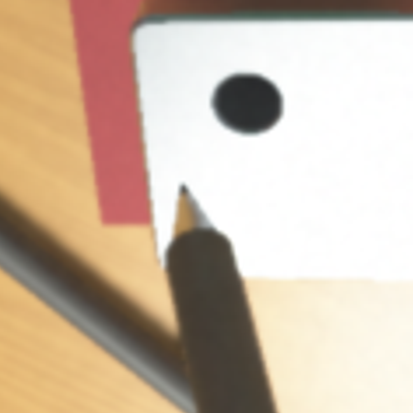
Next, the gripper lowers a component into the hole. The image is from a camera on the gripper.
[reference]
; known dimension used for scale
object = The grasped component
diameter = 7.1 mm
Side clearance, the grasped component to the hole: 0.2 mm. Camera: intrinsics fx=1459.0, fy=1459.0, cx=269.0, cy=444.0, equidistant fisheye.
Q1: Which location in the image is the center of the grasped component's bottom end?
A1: (182, 184)
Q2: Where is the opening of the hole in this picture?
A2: (247, 104)
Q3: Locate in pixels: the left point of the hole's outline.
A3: (215, 96)
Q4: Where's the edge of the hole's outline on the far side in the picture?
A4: (240, 132)
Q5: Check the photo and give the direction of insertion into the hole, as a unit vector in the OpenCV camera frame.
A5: [0.10, -0.68, 0.73]
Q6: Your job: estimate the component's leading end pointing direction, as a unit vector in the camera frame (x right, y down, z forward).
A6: [-0.20, -0.81, 0.56]
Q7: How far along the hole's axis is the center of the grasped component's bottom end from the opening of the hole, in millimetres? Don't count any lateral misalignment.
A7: 19 mm
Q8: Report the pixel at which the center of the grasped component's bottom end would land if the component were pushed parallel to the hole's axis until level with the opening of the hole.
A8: (207, 91)
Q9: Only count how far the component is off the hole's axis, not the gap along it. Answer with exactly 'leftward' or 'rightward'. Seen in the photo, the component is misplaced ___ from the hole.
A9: leftward
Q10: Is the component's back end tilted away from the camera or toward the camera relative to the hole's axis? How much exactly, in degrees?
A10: 8° away
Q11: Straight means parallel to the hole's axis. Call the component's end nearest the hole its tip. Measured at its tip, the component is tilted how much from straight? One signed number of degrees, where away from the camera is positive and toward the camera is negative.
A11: -8°
